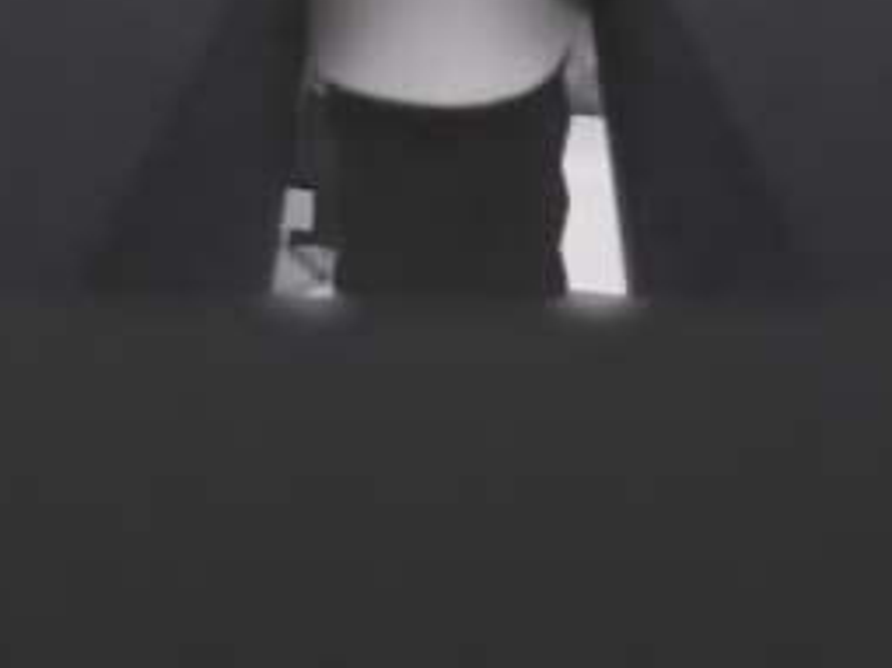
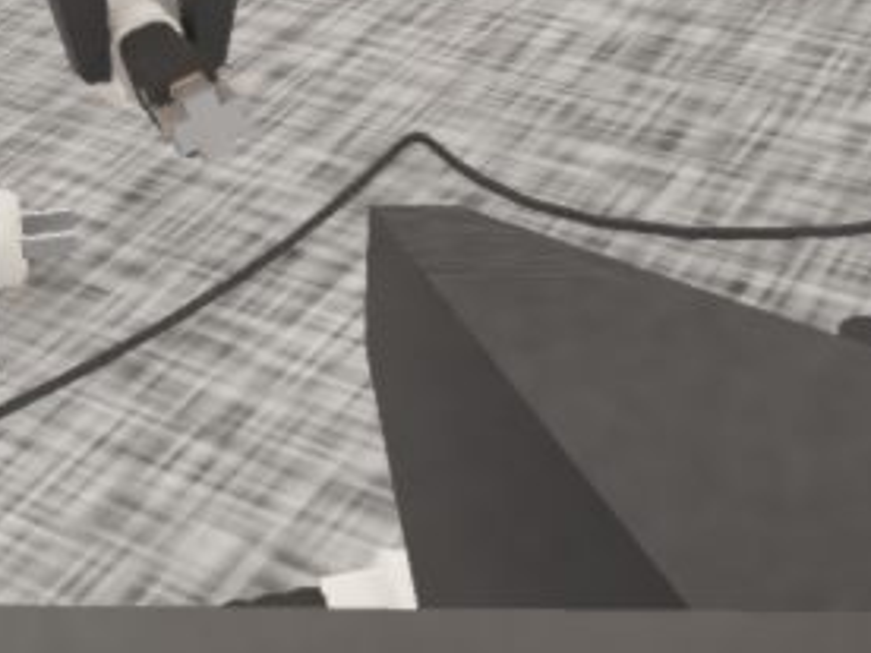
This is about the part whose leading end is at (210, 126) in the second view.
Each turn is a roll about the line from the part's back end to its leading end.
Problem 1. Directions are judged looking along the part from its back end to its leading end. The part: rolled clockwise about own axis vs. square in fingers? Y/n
yes
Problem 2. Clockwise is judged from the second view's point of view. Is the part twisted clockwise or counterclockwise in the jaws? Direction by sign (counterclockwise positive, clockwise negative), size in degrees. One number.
18.0
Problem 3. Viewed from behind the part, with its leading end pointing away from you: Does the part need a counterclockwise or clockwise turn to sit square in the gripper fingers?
counterclockwise
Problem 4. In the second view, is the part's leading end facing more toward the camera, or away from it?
toward
